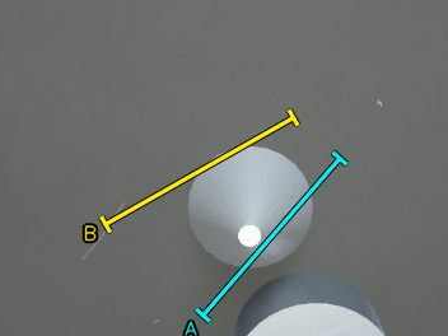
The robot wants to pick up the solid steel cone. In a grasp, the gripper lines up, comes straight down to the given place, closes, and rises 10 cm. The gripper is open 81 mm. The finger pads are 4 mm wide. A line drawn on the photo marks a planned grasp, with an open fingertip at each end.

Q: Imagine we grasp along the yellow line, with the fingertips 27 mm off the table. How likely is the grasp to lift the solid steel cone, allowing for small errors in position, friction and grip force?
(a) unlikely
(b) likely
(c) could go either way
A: a
